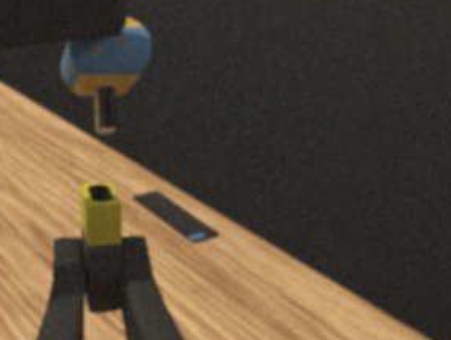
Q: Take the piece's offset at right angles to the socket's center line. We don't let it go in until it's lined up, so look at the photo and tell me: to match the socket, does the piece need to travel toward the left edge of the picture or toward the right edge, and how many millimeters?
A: Toward the left edge, 2 mm
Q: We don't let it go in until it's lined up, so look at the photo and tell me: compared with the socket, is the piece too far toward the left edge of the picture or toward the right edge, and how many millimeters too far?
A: Toward the right edge, 2 mm
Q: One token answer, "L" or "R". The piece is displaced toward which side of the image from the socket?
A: R
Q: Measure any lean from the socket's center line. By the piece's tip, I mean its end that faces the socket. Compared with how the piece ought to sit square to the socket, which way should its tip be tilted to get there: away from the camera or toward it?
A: Away from the camera
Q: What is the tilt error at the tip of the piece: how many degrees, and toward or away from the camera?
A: 25° toward the camera
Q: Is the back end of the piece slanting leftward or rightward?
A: It slants leftward.
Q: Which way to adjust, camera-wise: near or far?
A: Near.
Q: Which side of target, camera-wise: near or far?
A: Far.
